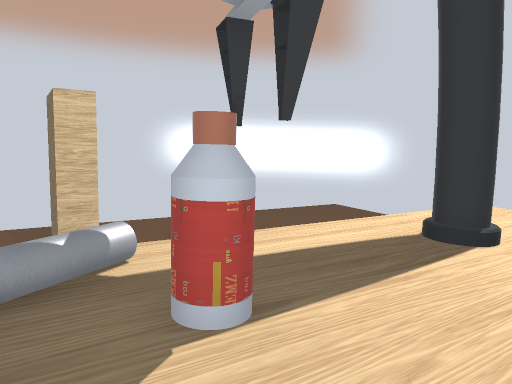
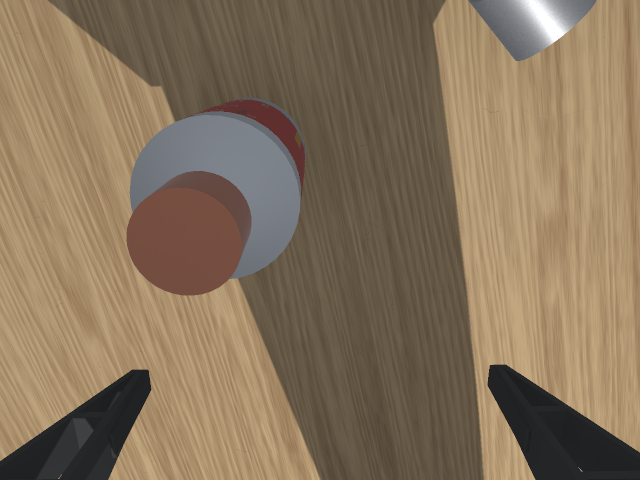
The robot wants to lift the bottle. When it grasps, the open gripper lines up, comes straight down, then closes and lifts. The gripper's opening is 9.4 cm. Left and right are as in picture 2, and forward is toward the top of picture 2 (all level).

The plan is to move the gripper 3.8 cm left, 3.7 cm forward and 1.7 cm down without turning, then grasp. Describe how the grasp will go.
It's held firmly, and lifts cleanly.

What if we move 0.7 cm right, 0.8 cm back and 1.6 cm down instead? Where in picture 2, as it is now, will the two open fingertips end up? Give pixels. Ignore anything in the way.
[190, 370] and [489, 366]

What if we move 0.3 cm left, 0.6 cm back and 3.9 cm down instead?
[179, 328] and [443, 325]

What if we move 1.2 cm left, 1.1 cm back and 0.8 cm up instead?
[99, 431] and [448, 426]

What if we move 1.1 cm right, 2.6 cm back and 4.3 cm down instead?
[222, 370] and [471, 367]

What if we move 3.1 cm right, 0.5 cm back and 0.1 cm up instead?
[261, 396] and [596, 391]
